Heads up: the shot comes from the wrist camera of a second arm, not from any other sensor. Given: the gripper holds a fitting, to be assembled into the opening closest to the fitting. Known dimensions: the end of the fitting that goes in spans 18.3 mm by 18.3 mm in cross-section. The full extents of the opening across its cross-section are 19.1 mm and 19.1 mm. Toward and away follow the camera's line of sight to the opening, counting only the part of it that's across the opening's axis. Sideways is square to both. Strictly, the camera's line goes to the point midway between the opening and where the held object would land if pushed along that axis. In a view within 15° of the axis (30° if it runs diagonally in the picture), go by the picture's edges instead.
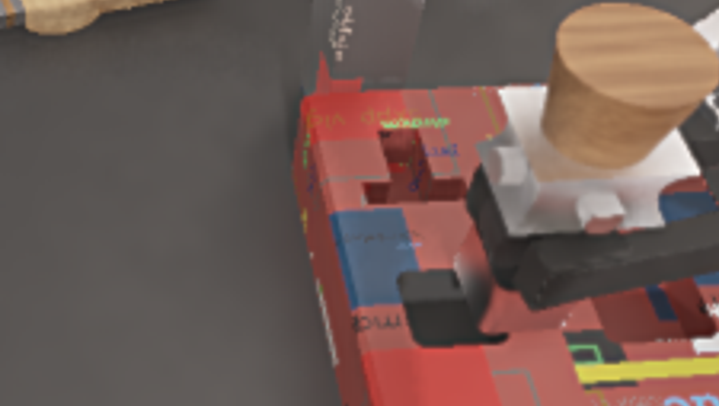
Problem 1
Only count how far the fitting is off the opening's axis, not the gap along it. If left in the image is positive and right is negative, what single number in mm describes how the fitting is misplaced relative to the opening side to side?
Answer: -9.0 mm

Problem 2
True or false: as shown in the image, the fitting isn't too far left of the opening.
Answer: True

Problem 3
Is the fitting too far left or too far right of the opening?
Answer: right

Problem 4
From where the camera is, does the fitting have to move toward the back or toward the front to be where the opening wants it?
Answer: front

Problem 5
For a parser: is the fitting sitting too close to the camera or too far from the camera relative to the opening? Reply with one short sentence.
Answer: It is too far from the camera.

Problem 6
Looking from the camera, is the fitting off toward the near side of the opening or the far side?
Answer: Far side

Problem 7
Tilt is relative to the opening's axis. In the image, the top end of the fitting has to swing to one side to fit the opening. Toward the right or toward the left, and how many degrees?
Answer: Toward the left, 5°

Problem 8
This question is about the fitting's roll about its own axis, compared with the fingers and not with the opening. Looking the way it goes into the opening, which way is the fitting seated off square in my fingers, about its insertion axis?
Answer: Clockwise

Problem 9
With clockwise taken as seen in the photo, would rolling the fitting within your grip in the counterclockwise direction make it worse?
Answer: No
